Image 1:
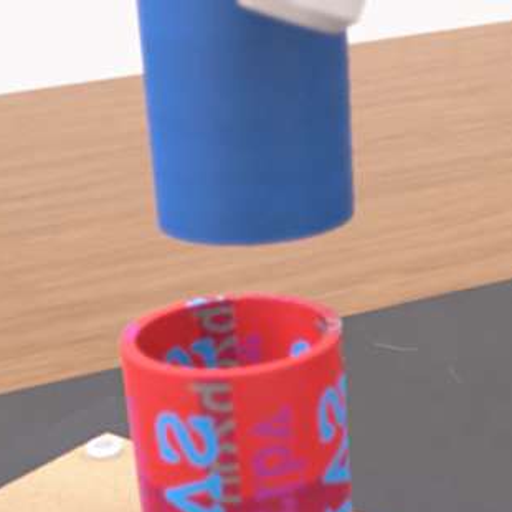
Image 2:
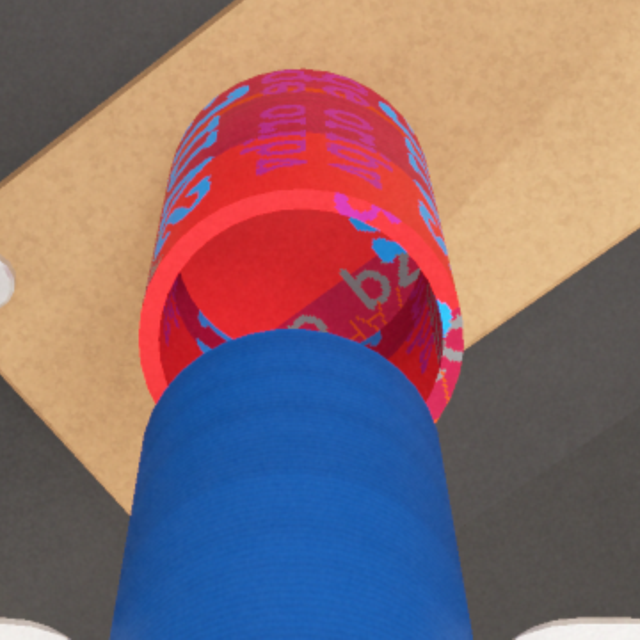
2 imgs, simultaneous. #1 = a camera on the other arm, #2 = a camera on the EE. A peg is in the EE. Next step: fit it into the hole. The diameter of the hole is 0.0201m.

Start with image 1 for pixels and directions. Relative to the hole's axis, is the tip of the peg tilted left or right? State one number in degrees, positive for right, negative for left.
-0.4

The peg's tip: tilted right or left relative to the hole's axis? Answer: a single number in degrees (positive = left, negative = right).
0.4

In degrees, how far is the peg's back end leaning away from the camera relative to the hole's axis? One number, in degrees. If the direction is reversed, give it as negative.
0.1
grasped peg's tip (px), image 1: (256, 216)
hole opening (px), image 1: (231, 331)
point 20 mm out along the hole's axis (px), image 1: (214, 139)
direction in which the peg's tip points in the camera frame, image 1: [0.06, 0.91, 0.41]
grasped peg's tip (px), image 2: (291, 466)
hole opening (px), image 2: (301, 343)
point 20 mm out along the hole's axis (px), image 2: (302, 478)
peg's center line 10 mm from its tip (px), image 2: (291, 547)
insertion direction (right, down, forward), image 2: [0.00, -0.34, 0.94]
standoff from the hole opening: 12.1 mm
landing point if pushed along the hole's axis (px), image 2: (291, 386)
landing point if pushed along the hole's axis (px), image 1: (264, 329)
